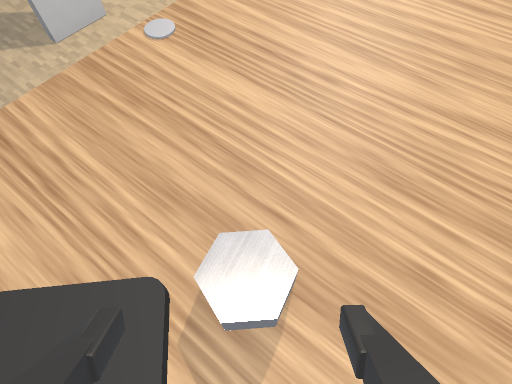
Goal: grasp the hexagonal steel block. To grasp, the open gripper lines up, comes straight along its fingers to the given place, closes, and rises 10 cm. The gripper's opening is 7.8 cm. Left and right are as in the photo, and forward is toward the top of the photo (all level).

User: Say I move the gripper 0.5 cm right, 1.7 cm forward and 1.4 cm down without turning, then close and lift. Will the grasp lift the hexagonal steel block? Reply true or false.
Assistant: false
